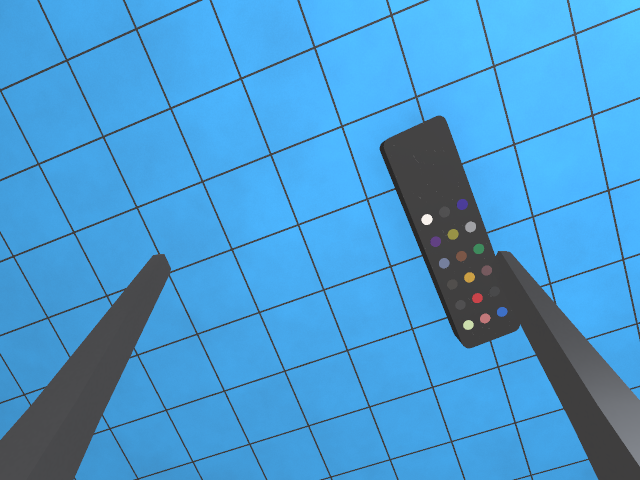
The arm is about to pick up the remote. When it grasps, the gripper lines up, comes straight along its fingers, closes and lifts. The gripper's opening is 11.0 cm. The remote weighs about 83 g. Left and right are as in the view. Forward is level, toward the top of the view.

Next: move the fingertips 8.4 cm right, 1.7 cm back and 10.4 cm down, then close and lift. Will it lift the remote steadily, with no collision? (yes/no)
no
